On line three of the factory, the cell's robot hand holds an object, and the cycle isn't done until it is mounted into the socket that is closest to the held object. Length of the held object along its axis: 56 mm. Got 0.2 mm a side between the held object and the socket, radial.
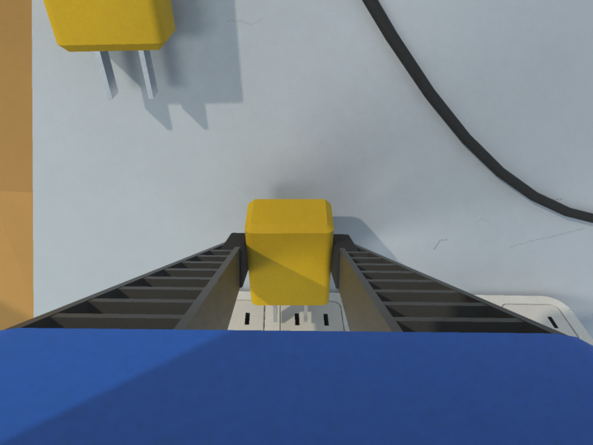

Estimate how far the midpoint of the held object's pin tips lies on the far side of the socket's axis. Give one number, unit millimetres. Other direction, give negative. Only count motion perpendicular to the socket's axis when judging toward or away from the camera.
-2.8
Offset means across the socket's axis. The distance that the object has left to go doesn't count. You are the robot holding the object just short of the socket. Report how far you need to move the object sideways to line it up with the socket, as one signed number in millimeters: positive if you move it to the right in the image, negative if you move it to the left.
+9.2 mm
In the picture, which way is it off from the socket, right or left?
left
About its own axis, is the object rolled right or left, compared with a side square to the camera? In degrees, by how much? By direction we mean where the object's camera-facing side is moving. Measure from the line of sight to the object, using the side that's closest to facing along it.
Left, 1°
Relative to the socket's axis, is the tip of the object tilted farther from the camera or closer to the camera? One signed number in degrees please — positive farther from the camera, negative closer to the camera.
+2
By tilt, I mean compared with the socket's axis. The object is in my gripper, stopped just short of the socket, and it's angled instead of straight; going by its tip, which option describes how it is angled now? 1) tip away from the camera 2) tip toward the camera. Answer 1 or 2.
1
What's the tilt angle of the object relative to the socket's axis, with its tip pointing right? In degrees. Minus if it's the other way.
+3
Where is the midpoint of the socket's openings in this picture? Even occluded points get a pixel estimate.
(311, 319)
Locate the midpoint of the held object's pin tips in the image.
(290, 316)
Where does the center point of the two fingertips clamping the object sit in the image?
(289, 250)
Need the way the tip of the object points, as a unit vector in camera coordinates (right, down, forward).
[0.00, 0.79, 0.61]
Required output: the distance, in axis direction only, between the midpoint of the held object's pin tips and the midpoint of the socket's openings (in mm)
3.5 mm
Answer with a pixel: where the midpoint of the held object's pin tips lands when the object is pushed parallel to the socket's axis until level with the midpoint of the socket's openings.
(290, 322)
